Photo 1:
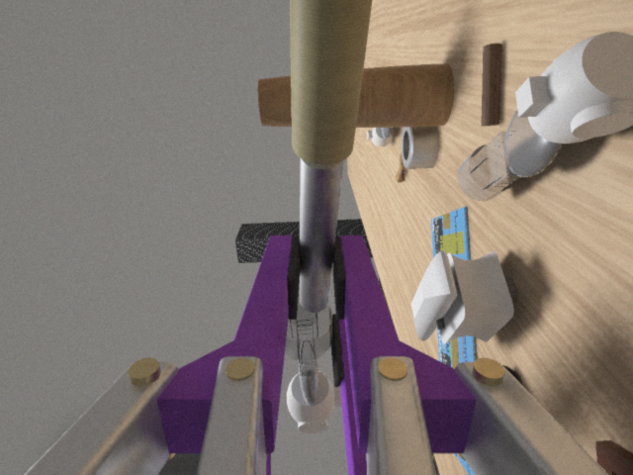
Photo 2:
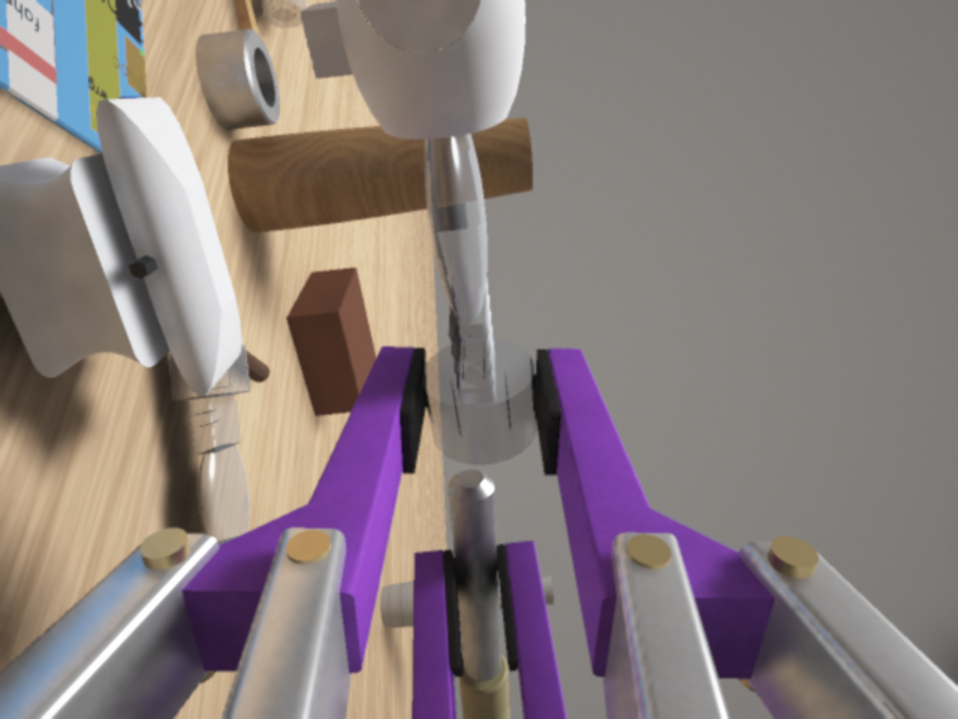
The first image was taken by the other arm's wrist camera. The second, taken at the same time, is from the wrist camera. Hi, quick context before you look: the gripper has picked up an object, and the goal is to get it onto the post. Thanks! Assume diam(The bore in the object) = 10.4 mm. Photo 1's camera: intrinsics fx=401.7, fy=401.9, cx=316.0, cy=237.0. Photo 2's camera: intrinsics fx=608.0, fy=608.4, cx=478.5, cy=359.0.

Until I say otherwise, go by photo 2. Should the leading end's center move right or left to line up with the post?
left
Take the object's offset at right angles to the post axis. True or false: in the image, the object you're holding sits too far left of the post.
False
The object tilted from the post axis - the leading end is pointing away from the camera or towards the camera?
away
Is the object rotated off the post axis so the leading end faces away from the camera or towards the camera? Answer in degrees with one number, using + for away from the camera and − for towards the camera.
5.4
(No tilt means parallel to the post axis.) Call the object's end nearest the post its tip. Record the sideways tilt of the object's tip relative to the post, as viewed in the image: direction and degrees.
Right, 3.5°
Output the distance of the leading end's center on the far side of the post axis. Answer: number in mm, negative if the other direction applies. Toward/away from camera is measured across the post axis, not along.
1.6
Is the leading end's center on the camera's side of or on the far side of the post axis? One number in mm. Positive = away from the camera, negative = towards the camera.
1.6
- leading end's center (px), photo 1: [303, 315]
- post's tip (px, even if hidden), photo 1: [313, 303]
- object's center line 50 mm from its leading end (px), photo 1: [309, 378]
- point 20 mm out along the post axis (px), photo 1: [312, 330]
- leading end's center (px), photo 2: [484, 427]
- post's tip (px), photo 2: [470, 478]
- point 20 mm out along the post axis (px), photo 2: [465, 398]
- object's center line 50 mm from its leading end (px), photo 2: [453, 181]
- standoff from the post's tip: 11.7 mm
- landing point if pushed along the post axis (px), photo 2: [486, 472]
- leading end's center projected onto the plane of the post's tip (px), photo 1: [303, 299]
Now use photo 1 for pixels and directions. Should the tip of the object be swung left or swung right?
It should be swung right.
